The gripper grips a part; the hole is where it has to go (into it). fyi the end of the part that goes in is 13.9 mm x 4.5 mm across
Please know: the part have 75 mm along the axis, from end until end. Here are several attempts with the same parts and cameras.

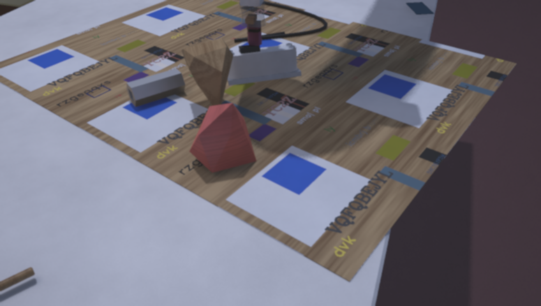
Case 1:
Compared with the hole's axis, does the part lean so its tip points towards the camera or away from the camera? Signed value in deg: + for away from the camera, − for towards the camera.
10
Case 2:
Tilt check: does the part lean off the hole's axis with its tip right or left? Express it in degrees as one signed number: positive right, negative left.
-1
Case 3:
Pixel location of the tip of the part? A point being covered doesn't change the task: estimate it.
(254, 44)
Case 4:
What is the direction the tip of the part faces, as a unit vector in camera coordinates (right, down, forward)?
[0.02, 0.80, 0.59]

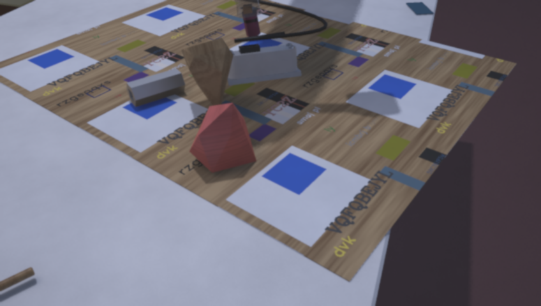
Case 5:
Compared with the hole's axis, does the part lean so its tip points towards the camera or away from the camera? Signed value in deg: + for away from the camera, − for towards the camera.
8
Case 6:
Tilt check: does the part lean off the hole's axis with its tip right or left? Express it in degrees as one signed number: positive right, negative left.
6
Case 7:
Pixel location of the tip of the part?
(253, 35)
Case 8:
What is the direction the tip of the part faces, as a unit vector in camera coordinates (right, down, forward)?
[0.16, 0.81, 0.56]

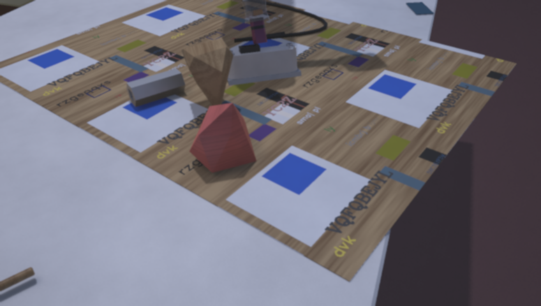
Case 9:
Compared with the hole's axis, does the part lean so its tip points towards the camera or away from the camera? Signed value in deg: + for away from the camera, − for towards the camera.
-11
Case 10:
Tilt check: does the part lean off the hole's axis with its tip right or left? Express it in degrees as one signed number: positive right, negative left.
5
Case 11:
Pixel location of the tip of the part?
(260, 43)
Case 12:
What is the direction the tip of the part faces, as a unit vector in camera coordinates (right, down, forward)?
[0.15, 0.95, 0.26]

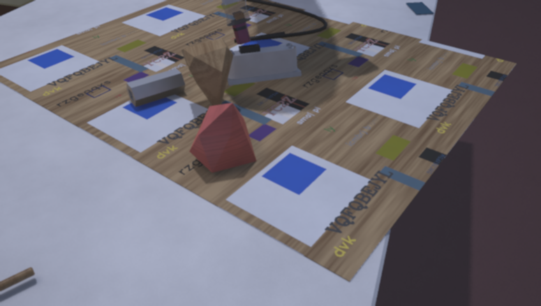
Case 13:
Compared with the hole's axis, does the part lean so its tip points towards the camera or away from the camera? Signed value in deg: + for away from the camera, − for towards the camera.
2
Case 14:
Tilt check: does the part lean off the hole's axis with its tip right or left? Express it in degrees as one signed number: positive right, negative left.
9
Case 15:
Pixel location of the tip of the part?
(244, 43)
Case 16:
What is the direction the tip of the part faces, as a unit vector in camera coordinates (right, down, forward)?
[0.22, 0.85, 0.48]

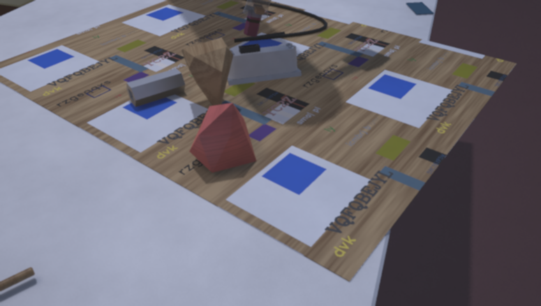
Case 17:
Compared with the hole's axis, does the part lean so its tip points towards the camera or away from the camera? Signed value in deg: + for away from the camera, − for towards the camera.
9
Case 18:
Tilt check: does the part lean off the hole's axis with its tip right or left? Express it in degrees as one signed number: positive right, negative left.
-17
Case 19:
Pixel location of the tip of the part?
(250, 35)
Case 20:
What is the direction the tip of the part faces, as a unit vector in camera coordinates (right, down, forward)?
[-0.24, 0.80, 0.55]

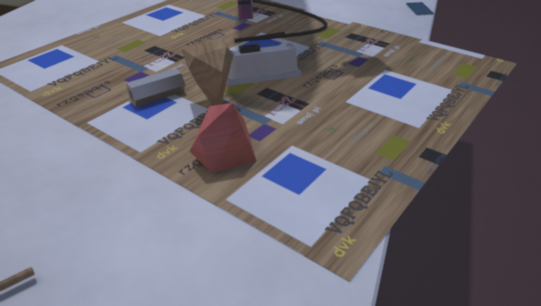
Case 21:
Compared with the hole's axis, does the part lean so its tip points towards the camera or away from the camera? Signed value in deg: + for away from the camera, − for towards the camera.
-10
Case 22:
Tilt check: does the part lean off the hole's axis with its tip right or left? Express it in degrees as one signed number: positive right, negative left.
-1
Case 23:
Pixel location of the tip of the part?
(246, 19)
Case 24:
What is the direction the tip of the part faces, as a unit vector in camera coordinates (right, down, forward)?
[0.06, 0.96, 0.29]

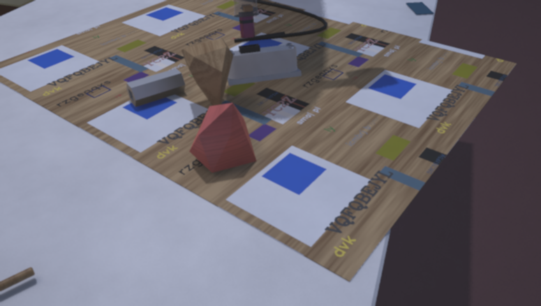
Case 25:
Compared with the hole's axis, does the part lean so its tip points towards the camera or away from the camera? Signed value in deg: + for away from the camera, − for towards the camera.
0
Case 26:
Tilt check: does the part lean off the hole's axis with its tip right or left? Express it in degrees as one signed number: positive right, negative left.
0
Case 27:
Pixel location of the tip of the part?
(248, 37)
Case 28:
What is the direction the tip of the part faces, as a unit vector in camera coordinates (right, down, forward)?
[0.06, 0.90, 0.44]

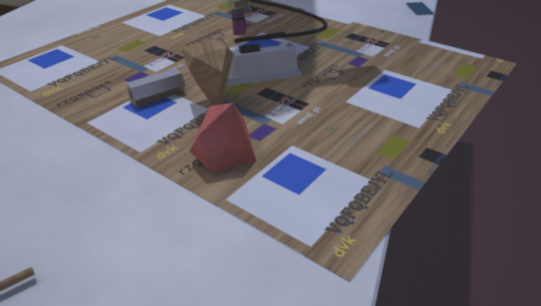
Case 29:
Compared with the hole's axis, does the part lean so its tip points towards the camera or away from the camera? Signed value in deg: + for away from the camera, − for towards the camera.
0
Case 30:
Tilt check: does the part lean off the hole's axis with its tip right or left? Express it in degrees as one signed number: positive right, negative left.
-1
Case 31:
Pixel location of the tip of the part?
(240, 34)
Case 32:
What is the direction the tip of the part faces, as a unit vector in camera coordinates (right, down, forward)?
[0.04, 0.90, 0.44]
